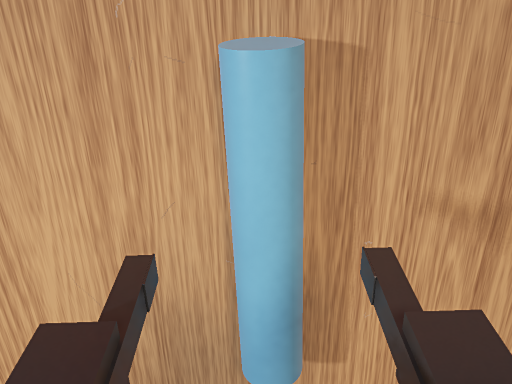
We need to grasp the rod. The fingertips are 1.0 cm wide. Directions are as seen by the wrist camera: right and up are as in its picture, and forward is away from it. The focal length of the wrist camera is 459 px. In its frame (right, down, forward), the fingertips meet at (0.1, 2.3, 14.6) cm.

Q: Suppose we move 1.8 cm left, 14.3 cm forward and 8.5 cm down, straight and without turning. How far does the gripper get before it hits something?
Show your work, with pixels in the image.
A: Path of the gripper's tip: (258, 263) to (228, 362)
Height above the table: 10.8 cm to 1.8 cm
After 13.4 cm, a finger hits the rod at (288, 356).
Answer: About 13.4 cm
